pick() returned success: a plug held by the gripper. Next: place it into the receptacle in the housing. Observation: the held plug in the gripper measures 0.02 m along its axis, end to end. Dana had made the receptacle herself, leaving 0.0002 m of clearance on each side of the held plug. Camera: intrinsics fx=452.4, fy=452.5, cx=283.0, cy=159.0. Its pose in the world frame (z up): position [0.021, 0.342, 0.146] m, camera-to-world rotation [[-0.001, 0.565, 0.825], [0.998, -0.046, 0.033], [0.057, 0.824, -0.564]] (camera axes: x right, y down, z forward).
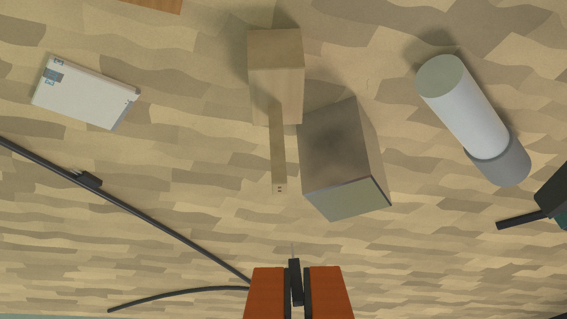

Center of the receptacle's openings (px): (279, 189)
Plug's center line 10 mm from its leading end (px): (295, 273)
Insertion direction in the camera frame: [-0.06, -0.82, 0.56]
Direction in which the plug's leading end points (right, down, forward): [-0.10, -0.82, 0.57]
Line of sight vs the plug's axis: 66°
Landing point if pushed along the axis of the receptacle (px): (287, 184)
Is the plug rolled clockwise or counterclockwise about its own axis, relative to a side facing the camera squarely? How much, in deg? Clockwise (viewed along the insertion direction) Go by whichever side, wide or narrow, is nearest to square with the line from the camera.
Hard to tell from this view: somewhere between 41° clockwise and 6° counterclockwise. I'd look again from closer, or from another side.
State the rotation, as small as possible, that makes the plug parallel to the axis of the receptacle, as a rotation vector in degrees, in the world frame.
[3, 0, 0]
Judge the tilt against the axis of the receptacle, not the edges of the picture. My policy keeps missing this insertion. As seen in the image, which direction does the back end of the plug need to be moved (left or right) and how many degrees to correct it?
Left, 3 degrees
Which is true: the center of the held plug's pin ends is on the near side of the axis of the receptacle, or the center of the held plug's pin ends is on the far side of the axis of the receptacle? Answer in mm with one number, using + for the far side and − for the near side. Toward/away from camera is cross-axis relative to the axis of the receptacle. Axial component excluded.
-3.4
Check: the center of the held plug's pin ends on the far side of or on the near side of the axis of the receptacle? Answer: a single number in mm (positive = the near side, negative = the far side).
3.4
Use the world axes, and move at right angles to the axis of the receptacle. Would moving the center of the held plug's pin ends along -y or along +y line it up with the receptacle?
-y
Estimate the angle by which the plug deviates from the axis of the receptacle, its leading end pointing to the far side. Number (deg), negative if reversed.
0
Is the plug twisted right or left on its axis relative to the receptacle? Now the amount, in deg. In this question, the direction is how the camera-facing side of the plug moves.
Hard to tell from this view: somewhere between 12° left and 35° right. I'd look again from closer, or from another side.
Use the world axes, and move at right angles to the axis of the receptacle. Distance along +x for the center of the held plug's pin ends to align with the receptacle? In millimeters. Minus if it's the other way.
3.5
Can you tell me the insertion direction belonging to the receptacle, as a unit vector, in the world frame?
[0.00, 0.00, -1.00]
